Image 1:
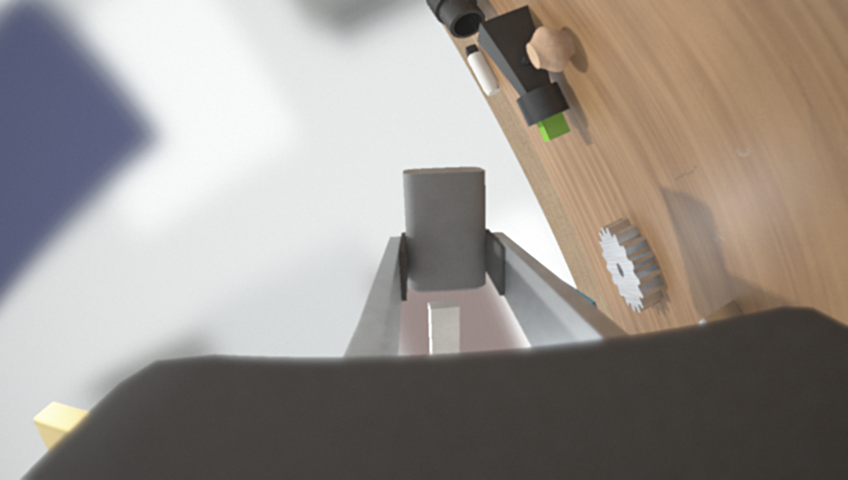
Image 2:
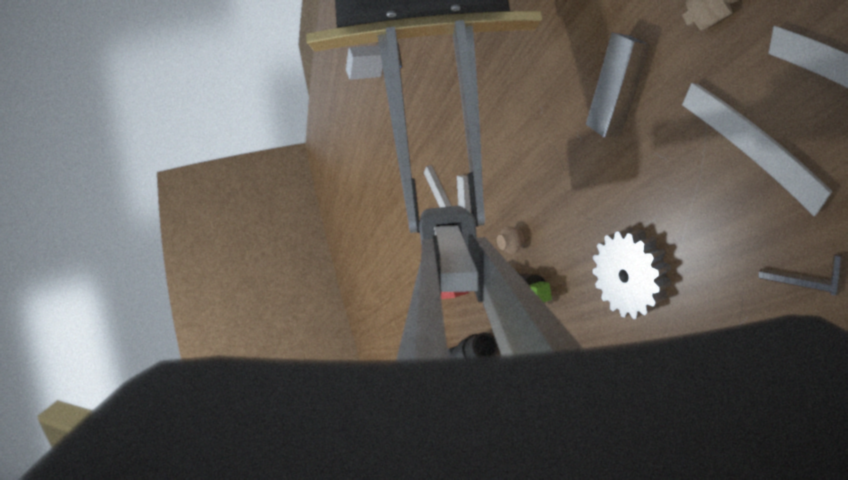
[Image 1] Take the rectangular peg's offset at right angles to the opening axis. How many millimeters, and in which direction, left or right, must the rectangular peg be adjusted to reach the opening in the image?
2.0 mm, right

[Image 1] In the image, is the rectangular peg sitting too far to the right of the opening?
No

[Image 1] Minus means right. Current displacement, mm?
2.0 mm

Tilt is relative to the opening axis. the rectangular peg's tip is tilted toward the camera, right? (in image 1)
yes

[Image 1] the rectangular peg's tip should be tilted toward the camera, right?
no
